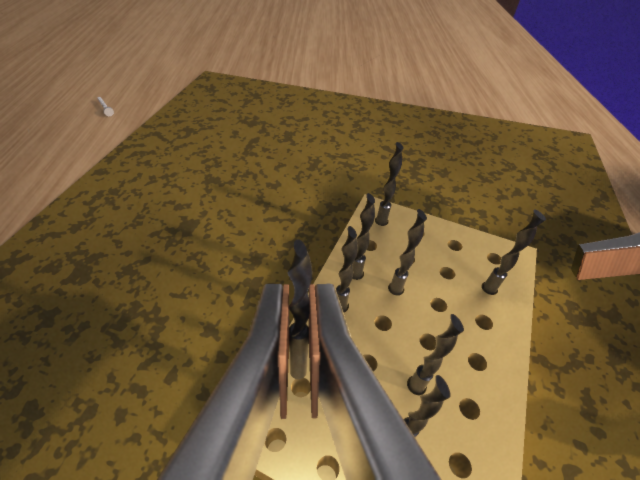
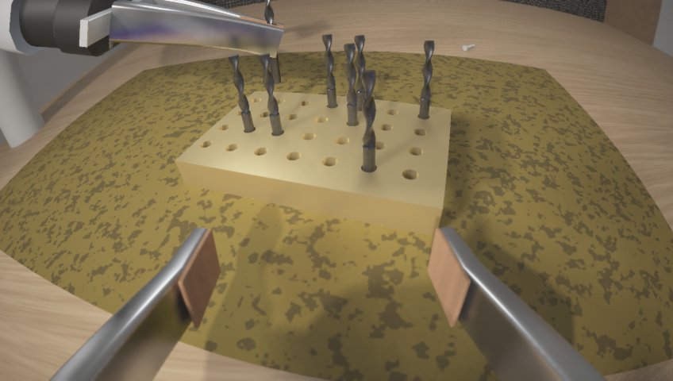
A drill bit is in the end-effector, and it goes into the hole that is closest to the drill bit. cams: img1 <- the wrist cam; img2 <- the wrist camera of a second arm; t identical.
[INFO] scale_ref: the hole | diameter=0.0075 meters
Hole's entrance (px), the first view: (301, 387)
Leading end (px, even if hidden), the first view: (298, 371)
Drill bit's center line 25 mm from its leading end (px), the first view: (298, 335)
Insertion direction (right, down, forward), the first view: [-0.03, 0.67, 0.74]
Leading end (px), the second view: (276, 83)
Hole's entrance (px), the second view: (279, 101)
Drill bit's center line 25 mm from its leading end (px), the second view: (272, 48)
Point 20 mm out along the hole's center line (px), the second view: (275, 75)
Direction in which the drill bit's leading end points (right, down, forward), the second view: [0.03, 0.75, 0.66]
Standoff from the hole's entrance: 13.8 mm
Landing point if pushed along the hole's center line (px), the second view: (279, 100)
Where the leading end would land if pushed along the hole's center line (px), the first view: (298, 386)
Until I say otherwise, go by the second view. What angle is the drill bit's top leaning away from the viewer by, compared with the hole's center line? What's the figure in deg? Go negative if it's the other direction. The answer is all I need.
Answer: -1
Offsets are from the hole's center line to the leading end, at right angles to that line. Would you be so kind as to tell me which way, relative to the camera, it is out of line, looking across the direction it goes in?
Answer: Away from the camera
